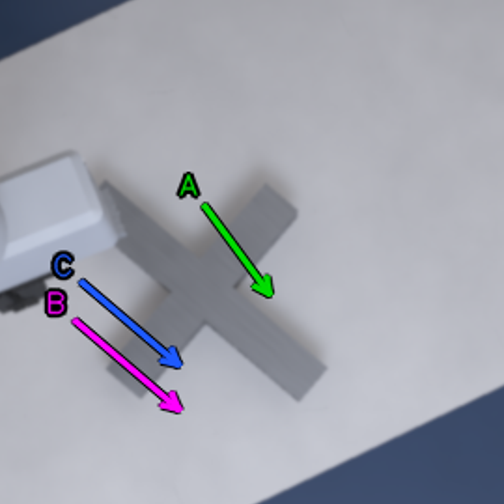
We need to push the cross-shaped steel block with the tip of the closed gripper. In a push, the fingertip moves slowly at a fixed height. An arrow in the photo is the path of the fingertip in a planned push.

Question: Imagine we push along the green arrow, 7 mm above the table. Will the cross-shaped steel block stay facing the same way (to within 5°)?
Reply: No.

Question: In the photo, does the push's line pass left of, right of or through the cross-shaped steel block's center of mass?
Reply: Right of it

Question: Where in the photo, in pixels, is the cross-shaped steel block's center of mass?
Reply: [202, 292]

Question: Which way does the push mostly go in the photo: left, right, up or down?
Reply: down

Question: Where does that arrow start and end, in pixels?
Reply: From [204, 205] to [269, 293]
